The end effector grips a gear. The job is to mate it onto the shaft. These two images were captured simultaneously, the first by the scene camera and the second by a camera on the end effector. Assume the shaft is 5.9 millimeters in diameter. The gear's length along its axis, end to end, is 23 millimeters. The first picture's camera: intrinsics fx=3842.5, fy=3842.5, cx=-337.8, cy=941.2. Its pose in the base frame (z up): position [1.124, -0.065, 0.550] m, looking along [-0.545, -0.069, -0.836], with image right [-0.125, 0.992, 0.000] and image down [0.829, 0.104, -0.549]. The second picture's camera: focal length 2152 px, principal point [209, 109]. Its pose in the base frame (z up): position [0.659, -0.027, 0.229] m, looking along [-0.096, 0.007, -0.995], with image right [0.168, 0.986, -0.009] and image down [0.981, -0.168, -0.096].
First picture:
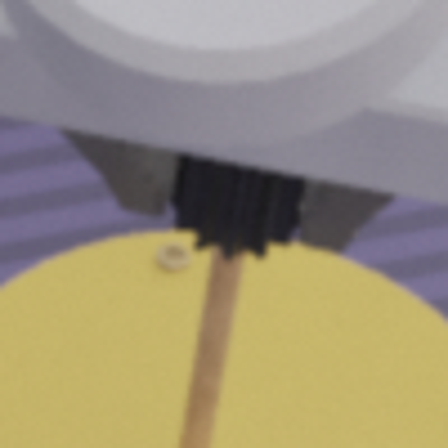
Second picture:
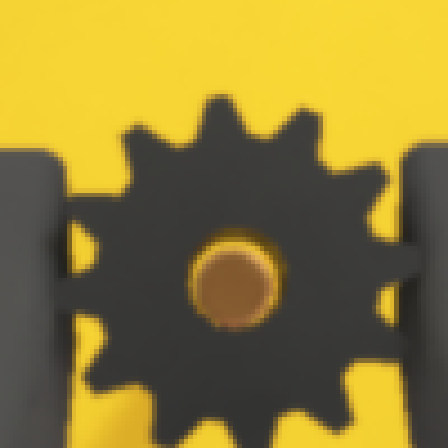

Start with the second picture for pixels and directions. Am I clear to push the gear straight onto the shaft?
Yes. It's lined up and straight, so push it straight on.
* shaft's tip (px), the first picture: [230, 244]
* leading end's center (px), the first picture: [235, 214]
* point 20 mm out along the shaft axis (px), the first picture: [245, 160]
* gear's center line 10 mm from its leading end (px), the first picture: [243, 171]
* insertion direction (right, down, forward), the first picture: [0.00, 0.55, 0.84]
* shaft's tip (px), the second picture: [233, 286]
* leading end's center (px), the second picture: [234, 284]
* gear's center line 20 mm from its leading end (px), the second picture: [236, 278]
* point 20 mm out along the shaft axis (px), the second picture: [234, 282]
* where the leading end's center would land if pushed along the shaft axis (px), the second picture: [233, 285]
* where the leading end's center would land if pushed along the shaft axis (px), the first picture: [230, 244]
